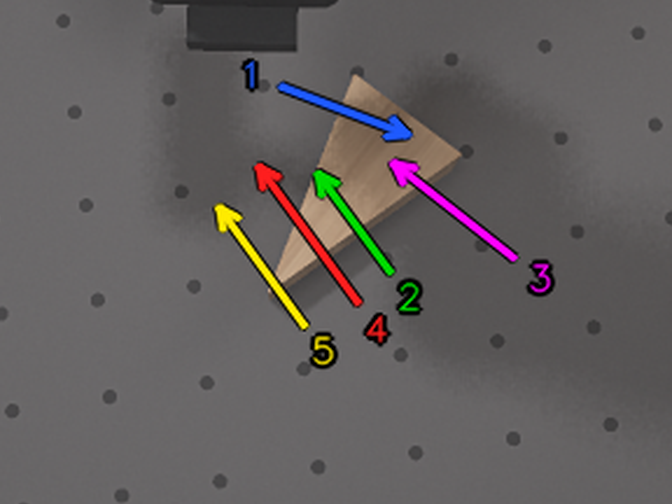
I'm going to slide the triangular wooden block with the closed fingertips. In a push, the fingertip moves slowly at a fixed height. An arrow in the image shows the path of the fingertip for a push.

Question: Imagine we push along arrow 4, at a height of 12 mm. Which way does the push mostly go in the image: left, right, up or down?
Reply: up

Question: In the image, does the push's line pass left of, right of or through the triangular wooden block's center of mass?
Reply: Left of it

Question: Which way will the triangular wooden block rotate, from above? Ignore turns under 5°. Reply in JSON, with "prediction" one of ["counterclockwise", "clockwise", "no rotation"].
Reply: {"prediction": "clockwise"}
